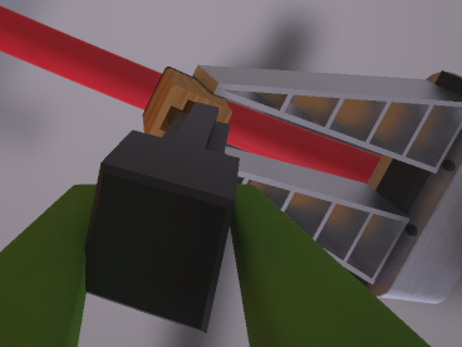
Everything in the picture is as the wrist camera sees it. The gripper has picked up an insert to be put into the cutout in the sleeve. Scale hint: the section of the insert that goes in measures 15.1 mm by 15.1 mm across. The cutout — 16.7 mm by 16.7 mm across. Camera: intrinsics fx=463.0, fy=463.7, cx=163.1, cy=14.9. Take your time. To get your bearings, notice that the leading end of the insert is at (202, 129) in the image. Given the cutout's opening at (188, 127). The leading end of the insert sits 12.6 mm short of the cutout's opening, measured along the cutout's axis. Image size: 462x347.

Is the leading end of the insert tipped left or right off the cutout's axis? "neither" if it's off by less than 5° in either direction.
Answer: right

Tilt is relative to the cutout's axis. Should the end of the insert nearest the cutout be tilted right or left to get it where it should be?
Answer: left

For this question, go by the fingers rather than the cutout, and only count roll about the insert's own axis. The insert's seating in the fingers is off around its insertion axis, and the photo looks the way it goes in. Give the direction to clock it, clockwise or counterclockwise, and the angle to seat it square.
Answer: counterclockwise, 11°

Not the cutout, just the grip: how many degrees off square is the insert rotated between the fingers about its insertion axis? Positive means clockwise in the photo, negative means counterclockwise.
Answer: 11°

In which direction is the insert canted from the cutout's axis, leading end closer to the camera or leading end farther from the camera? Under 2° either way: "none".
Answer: farther

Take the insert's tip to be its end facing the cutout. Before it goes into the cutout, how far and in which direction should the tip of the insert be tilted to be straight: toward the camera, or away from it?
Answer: 12° toward the camera

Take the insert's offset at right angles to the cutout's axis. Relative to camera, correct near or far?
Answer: Far

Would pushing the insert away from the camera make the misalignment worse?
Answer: No

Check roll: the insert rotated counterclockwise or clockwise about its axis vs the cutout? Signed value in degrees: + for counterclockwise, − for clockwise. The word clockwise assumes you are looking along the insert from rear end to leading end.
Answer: 15

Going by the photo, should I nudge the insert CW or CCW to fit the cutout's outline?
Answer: Nudge it 15° CW.

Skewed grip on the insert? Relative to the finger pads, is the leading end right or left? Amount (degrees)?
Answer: 11° right
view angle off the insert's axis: 17°
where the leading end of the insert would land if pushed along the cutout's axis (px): (195, 113)
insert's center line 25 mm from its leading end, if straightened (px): (219, 171)
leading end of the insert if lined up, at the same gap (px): (194, 144)
